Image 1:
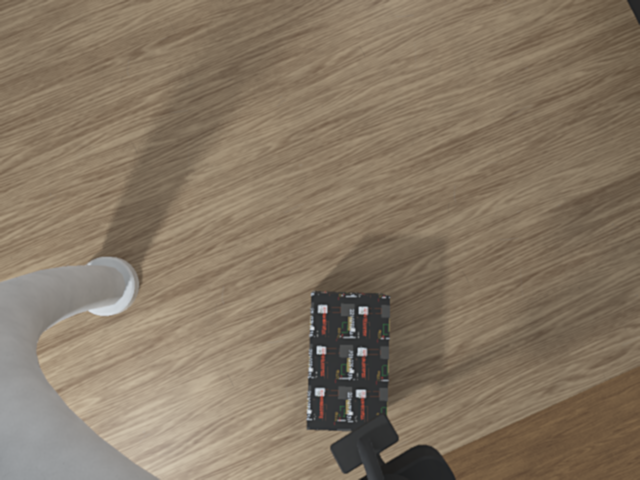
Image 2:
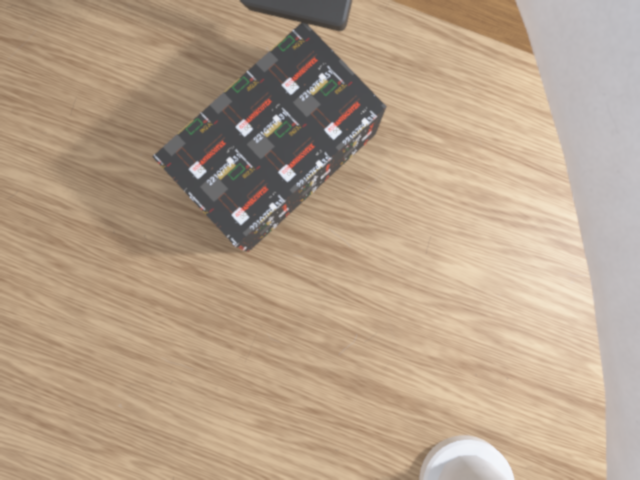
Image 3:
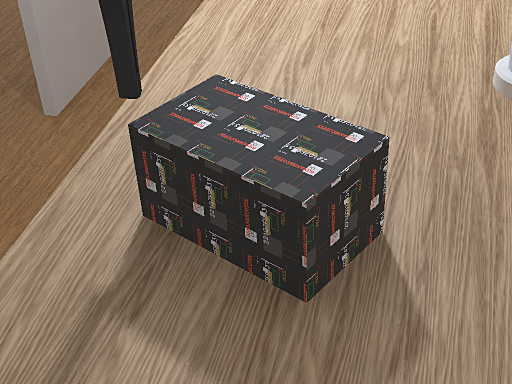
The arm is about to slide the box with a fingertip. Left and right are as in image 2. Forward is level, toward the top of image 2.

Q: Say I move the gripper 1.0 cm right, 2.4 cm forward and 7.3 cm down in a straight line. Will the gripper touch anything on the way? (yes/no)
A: no
